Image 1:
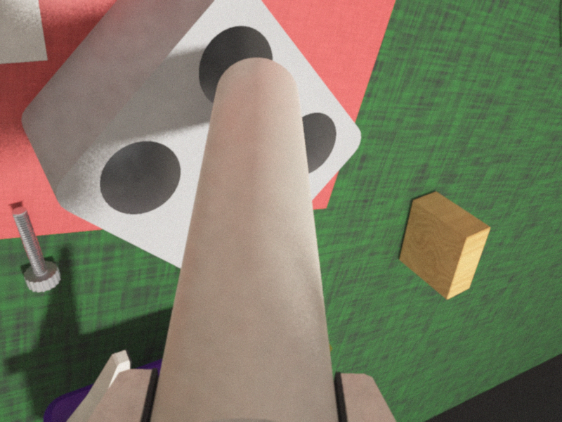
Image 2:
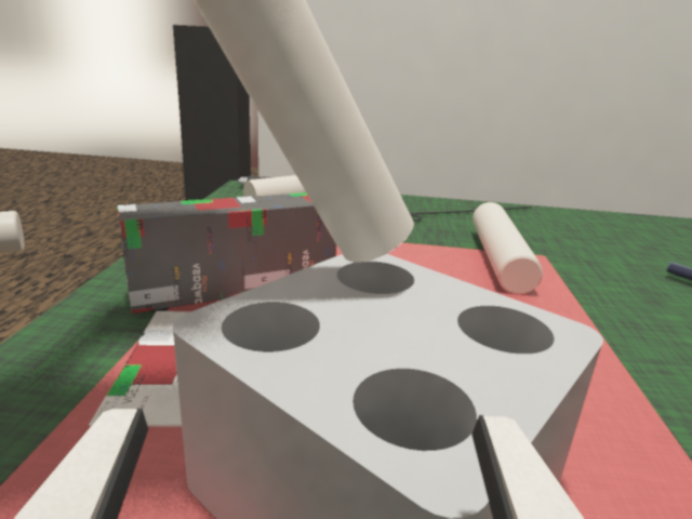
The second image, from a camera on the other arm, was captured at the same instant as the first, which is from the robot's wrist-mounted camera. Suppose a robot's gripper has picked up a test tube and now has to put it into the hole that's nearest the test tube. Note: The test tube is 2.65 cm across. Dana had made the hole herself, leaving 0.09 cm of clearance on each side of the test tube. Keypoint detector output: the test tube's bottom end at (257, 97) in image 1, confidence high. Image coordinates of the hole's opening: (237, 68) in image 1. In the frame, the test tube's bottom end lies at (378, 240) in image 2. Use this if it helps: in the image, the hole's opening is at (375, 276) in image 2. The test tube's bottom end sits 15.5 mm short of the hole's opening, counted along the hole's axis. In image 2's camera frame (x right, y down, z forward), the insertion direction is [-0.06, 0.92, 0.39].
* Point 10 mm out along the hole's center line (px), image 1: (251, 78)
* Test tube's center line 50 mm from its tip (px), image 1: (254, 184)
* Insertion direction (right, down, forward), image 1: [-0.53, -0.51, 0.68]
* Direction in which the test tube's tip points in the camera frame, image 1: [-0.02, -0.60, 0.80]
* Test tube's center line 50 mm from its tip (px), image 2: (307, 106)
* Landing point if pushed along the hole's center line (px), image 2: (375, 281)
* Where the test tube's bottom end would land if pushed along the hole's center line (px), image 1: (234, 80)
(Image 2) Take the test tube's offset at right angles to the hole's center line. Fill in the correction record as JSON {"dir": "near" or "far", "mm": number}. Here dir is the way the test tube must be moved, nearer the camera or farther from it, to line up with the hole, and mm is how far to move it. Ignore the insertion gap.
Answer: {"dir": "far", "mm": 4}
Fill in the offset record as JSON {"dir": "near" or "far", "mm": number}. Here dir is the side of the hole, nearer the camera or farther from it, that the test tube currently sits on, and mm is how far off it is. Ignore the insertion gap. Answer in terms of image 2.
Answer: {"dir": "near", "mm": 4}
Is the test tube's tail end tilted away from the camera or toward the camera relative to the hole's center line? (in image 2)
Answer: Toward
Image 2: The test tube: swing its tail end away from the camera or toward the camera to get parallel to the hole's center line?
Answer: Away
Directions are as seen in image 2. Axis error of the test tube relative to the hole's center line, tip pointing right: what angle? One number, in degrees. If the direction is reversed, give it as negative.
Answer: 30
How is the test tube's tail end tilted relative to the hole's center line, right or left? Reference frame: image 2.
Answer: Left
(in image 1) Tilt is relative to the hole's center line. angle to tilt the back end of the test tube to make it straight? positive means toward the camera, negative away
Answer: -24°
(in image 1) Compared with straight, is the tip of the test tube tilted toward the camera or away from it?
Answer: The tip is tilted 24° away from the camera.
